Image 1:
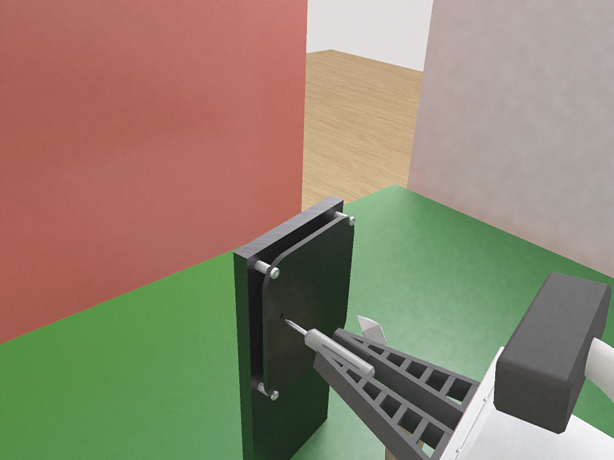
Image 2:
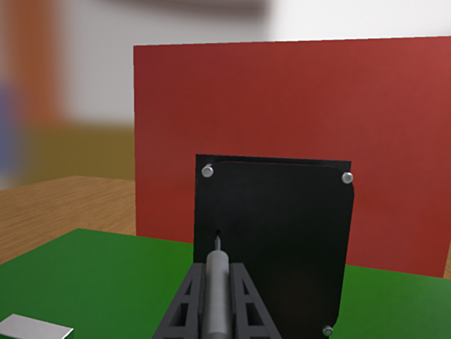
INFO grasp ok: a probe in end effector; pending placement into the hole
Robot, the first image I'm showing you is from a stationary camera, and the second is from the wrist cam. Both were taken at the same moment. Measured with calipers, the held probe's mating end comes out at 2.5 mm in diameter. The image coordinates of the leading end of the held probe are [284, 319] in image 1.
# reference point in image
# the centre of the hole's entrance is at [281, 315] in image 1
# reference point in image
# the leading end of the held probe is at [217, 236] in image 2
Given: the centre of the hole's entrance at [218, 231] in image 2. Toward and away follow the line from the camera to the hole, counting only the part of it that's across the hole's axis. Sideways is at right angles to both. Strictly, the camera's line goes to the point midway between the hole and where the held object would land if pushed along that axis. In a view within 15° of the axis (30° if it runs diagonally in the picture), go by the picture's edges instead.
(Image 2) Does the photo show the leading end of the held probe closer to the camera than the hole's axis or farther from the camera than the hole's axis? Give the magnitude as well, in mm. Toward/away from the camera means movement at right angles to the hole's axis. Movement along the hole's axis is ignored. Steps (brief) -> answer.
Image 2: tip at [217, 236], hole at [218, 231]
Image 1: tip at [284, 319], hole at [281, 315]
Let g be the gap along the axis, d the offset away from image 2's camera, and s the offset to the right in image 2
s ≈ 0.1 mm
In image 2 it looks 2.2 mm out along the axis: 0.41 g + 0.91 d = 2.2
In image 1 it looks 2.3 mm out along the axis: 0.87 g + 0.34 d + 0.35 s = 2.3
Solving: g = 2.0 mm, d = 1.5 mm
=> 1.5 mm farther
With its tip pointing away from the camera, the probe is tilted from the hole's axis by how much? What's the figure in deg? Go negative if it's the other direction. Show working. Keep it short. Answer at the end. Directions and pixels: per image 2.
Tip at [217, 236]
50 mm back along its center line: [216, 330]
If it were straight, that would be at [211, 308]
The difference has a component of 23.7 px farther from the camera
At about 2.88 px/mm, that's 23.7 / 2.88 = 8.2 mm
Its back end leans asin(8.2 / 50) = 9° that way, so its tip points closer to the camera
=> -9
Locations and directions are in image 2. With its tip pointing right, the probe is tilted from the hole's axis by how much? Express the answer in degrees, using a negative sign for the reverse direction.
-3
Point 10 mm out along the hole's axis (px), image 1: [296, 323]
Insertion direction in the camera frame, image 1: [-0.79, -0.33, 0.51]
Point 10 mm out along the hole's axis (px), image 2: [217, 240]
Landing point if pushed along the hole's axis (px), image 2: [217, 234]
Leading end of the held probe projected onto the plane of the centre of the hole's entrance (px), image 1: [281, 318]
